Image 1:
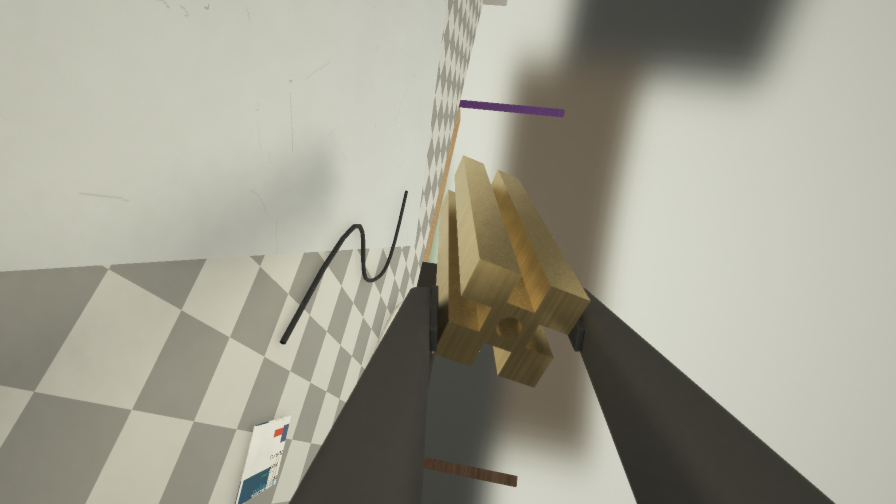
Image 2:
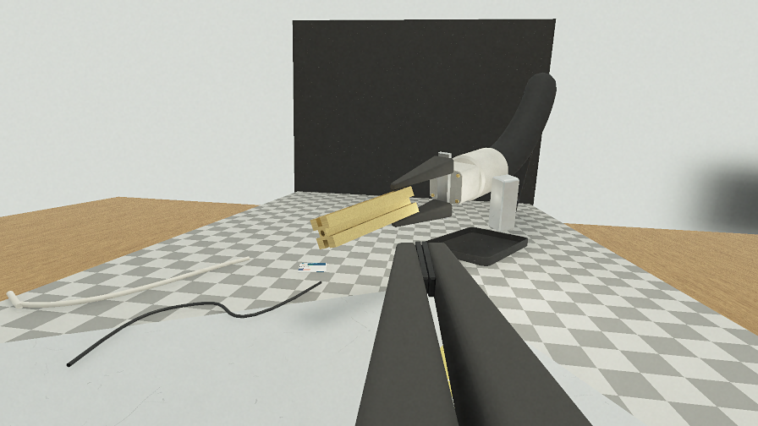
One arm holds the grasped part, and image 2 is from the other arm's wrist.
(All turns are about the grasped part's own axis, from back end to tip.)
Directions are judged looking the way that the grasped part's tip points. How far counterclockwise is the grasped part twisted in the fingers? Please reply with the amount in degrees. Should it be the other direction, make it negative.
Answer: -23
